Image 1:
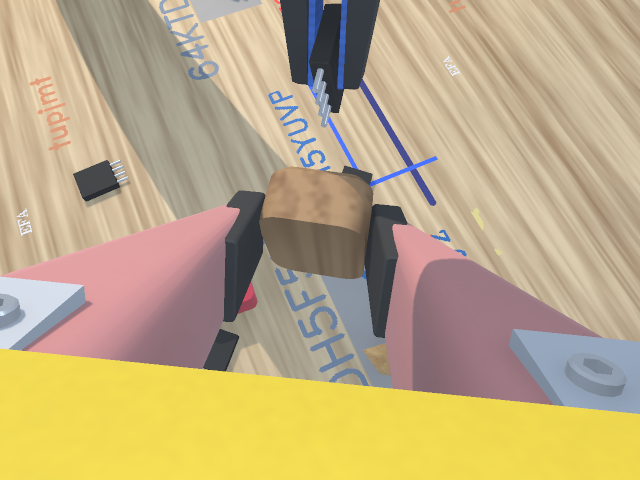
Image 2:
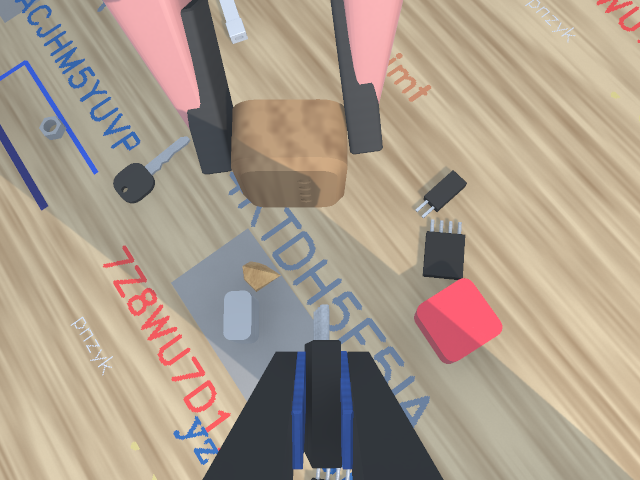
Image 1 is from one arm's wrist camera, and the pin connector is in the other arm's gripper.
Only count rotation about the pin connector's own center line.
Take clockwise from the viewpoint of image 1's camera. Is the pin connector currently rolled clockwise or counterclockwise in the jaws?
counterclockwise

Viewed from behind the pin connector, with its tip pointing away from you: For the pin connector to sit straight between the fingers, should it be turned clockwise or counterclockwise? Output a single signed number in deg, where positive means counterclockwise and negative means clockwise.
6.0
